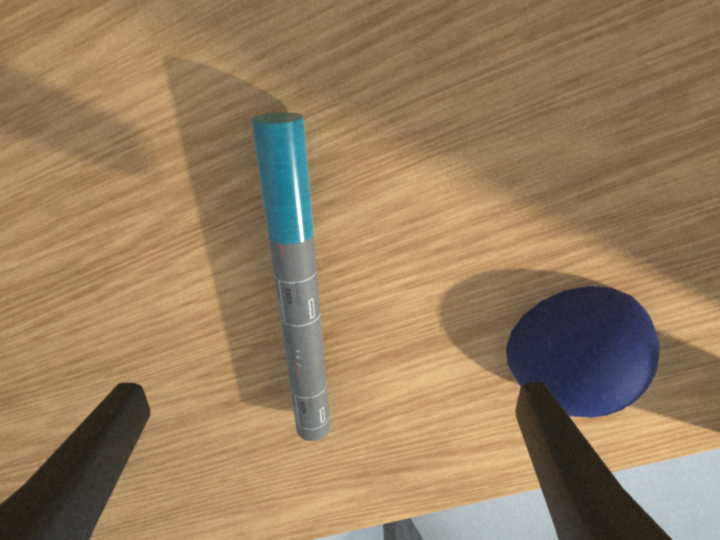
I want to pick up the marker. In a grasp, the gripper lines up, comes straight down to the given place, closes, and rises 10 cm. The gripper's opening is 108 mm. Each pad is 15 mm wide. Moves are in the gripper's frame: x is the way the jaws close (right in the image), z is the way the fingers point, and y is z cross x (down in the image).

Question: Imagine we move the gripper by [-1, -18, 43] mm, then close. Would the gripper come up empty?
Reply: Yes
